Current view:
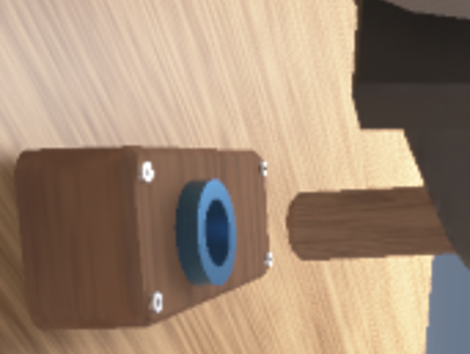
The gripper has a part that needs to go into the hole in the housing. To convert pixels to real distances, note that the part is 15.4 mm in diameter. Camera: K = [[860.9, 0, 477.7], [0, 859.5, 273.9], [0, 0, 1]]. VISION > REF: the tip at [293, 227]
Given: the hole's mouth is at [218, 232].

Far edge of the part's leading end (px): [300, 227]
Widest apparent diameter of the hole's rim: 68 px
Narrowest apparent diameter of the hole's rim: 25 px
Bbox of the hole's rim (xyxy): [205, 198, 229, 266]
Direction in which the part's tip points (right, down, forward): [-1.00, 0.05, 0.07]
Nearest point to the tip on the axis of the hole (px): [308, 230]
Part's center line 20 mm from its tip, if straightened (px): [382, 224]
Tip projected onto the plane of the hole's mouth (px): [197, 229]

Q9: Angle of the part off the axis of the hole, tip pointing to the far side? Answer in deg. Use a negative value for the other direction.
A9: 0.2

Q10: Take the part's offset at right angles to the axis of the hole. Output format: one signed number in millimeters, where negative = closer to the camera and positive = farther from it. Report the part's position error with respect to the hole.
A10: -13

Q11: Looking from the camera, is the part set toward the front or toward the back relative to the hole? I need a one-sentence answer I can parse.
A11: It is set toward the front.
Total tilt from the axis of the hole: 1.4°
